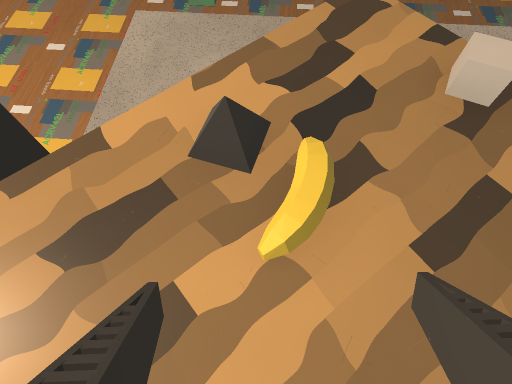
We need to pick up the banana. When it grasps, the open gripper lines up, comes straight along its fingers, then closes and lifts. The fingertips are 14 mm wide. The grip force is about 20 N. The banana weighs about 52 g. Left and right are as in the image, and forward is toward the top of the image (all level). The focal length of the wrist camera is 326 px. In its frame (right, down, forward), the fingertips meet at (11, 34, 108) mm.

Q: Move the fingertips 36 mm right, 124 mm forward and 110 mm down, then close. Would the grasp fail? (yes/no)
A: no

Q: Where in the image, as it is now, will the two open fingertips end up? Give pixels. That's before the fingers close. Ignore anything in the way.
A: (263, 164) and (367, 161)

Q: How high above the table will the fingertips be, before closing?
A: 12 mm

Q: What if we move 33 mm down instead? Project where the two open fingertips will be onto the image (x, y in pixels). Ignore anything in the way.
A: (182, 313) and (380, 306)

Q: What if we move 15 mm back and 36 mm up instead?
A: (104, 344) and (502, 329)

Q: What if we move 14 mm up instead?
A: (148, 292) and (434, 281)

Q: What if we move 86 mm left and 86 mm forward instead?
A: (0, 105) and (183, 99)

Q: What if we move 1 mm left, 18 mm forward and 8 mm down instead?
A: (170, 254) and (391, 245)

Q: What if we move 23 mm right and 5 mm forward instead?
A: (230, 284) and (478, 274)

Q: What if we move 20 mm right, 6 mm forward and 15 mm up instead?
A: (216, 270) and (496, 260)

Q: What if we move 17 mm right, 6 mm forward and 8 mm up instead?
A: (210, 277) and (473, 267)
